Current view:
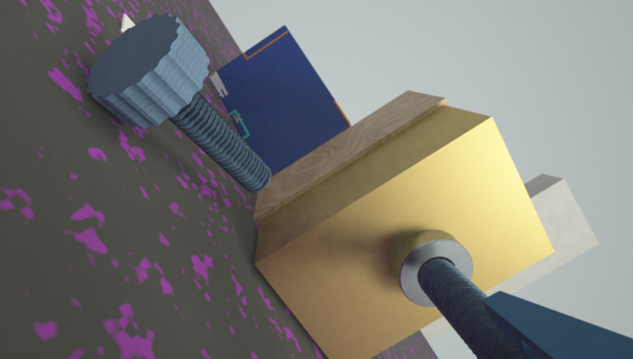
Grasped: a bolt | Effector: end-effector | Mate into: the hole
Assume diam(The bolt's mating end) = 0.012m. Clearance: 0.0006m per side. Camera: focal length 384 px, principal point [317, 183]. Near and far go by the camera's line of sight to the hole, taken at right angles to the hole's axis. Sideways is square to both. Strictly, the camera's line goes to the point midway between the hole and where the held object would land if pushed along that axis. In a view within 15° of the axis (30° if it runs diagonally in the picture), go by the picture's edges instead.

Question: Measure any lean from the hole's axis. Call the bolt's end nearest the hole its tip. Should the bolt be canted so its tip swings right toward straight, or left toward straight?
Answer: Right
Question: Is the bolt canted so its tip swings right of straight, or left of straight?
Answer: Left
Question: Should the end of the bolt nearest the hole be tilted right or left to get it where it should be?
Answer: right
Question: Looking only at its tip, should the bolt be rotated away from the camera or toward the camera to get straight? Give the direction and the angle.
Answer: Toward the camera, 2°
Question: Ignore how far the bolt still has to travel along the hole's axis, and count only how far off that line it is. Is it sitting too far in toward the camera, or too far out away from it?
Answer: Too far in toward the camera
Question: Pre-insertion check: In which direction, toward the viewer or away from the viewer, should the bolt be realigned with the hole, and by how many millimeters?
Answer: Away from the viewer, 5 mm
